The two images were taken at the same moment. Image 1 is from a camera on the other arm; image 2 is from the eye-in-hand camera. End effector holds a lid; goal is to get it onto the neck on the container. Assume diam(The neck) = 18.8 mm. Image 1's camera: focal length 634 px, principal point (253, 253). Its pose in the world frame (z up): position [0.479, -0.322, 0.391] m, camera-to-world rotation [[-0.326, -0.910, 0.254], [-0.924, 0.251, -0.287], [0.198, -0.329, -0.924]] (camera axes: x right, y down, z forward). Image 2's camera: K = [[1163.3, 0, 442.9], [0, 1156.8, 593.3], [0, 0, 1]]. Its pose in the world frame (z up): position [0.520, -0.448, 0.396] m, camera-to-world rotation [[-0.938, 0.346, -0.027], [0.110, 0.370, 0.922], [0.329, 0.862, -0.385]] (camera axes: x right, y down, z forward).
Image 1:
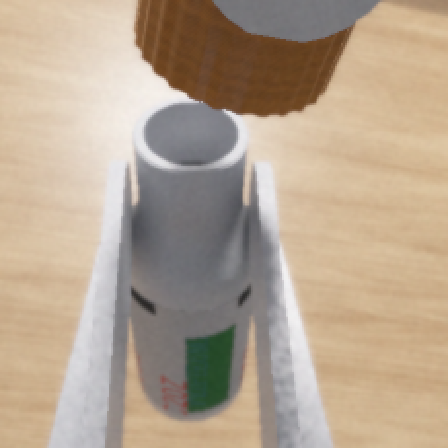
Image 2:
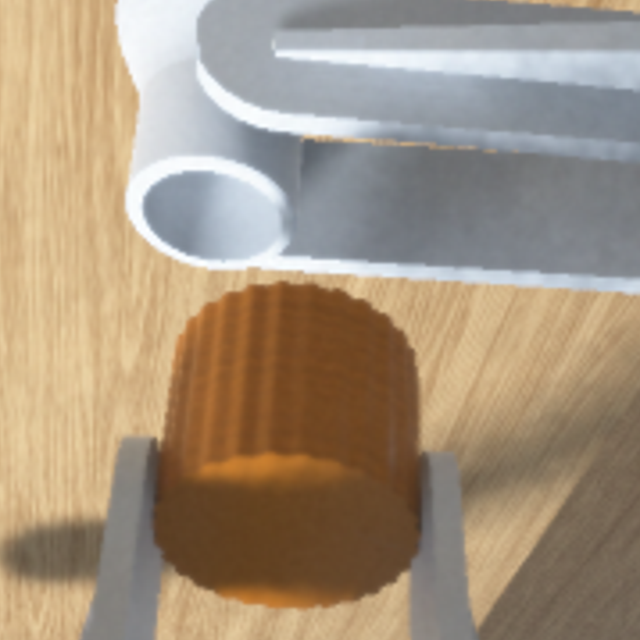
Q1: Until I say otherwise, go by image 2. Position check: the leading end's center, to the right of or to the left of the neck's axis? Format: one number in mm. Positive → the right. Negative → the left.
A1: 10

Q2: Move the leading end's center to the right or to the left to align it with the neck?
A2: Left

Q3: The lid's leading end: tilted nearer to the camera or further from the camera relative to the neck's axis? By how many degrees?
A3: 11° further

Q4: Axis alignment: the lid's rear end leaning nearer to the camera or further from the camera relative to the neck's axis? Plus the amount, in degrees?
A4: 11° nearer

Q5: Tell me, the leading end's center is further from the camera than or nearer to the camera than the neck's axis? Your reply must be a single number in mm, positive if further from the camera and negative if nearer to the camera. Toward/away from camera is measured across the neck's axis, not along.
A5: -5

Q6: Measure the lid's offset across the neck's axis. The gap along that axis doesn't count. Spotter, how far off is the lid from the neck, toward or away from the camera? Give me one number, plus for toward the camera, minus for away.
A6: +5 mm
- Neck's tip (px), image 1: (191, 132)
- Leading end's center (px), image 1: (234, 50)
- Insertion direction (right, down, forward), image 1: [-0.07, 0.62, 0.78]
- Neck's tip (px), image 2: (212, 218)
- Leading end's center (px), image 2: (297, 373)
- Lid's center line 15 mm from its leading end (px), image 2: (290, 489)
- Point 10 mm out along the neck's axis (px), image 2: (204, 292)
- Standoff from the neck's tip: 22 mm
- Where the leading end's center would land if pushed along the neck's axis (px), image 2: (309, 200)
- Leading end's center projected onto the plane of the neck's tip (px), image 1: (227, 178)
